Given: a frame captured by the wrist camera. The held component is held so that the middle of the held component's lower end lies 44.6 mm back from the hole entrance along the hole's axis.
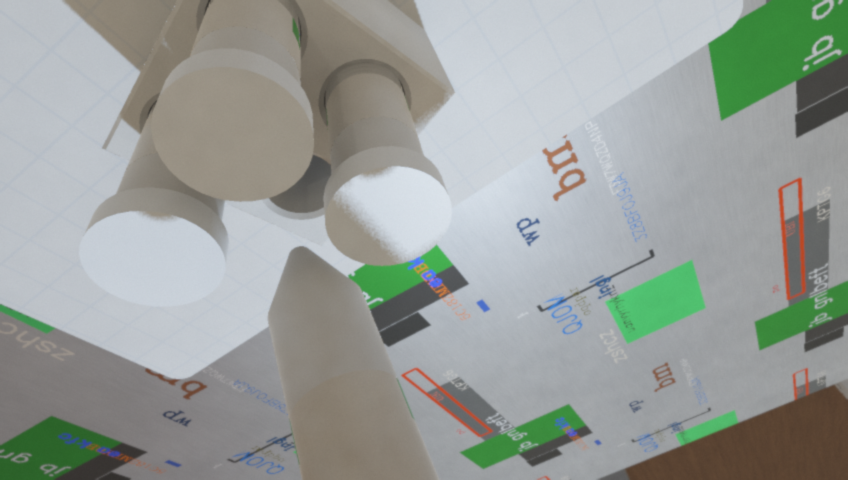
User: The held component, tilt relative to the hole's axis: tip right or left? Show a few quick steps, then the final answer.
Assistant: Tip at (299, 254)
50 mm back along its center line: (337, 376)
If it were straight, that would be at (300, 384)
The difference has a component of 37.3 px right
At about 3.87 px/mm, that's 37.3 / 3.87 = 9.6 mm
Its rear end leans asin(9.6 / 50) = 11° that way, so its tip points left
=> left

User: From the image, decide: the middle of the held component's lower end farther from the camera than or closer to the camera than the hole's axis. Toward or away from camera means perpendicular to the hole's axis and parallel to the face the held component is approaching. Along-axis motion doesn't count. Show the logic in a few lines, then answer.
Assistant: Tip at (299, 254), hole at (301, 187)
Gap along the axis ≈ 44.6 mm
Pushed straight in, it lands at (299, 177)
Its miss has a component of 10.0 px closer to the camera
Scale that way ≈ 2.07 px/mm
Offset = 10.0 / 2.07 = 4.8 mm
=> closer
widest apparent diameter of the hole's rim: 76 px
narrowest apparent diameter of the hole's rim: 60 px
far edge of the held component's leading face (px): (299, 262)
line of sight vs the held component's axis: 43°
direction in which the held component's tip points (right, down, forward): [-0.37, -0.63, 0.68]
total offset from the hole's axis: 4.9 mm
